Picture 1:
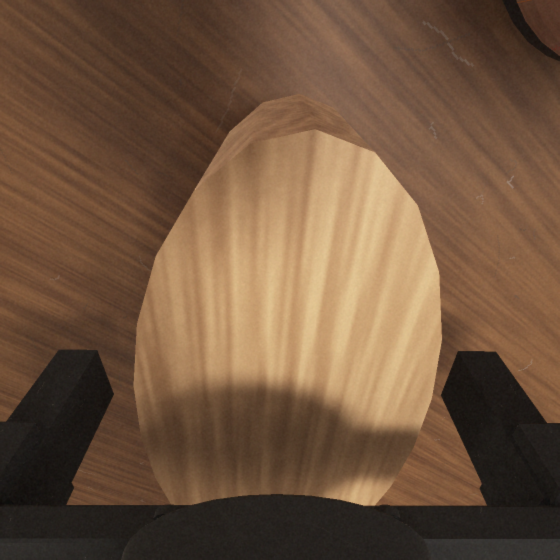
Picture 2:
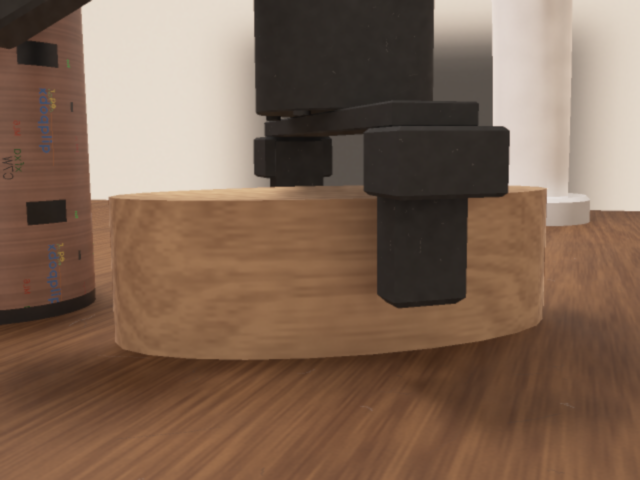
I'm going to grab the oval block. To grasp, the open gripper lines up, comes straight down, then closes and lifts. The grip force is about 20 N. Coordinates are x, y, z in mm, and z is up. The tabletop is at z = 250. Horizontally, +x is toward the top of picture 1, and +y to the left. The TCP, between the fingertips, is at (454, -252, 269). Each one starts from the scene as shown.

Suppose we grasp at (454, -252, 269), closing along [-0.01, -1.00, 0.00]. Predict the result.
It's held firmly, and lifts cleanly.

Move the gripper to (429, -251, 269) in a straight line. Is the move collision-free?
Yes

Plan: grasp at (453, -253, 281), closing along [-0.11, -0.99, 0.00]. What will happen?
It's held firmly, and lifts cleanly.

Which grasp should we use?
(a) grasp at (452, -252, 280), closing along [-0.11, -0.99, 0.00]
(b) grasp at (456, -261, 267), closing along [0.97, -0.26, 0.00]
(a)

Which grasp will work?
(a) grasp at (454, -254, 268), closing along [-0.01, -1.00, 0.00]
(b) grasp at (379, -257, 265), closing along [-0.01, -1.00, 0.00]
(a)

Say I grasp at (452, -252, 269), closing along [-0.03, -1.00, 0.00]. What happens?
It's held firmly, and lifts cleanly.

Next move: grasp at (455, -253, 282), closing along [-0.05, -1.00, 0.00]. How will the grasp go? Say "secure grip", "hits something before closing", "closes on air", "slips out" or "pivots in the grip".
secure grip

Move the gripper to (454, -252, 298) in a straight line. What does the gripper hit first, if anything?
Nothing
